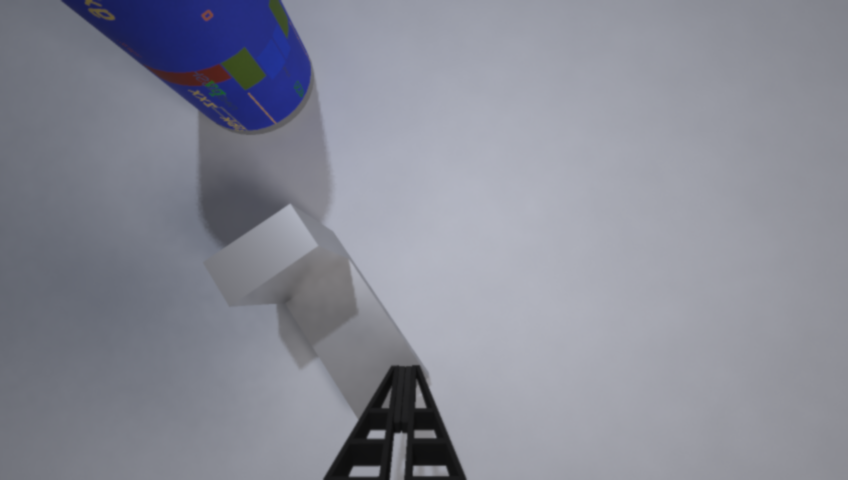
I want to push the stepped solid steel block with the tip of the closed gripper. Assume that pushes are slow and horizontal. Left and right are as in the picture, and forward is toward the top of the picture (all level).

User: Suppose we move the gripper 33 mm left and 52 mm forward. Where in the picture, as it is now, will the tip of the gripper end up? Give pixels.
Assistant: [327, 241]

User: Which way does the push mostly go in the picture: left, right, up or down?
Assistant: up

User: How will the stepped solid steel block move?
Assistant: It slides, and turns counterclockwise by about 15° (seen from above).

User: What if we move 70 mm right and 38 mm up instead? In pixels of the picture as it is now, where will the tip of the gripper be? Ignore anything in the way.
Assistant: [649, 403]

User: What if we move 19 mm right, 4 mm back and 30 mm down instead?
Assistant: [449, 365]
